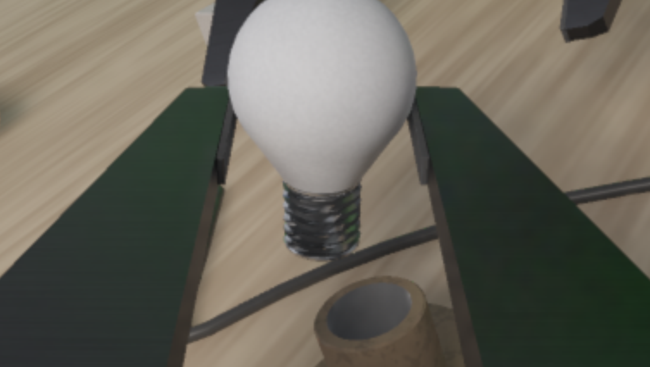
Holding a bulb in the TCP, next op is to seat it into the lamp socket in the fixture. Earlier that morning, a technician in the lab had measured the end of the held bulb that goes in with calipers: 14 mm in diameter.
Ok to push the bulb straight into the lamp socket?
No. Swing the bulb's upper end 17° left and 4° away from the camera, pivoting on its lower end. Move the bulb 4 mm right and 17 mm towards the camera. Then push it straight in.
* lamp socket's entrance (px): [368, 310]
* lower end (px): [322, 241]
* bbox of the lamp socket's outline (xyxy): [326, 282, 411, 340]
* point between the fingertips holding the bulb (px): [322, 96]
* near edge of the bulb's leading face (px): [328, 262]
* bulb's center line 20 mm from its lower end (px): [322, 142]
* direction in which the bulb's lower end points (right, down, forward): [0.00, 0.90, 0.43]
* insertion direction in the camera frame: [0.29, 0.87, 0.40]
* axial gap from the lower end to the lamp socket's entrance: 5 mm
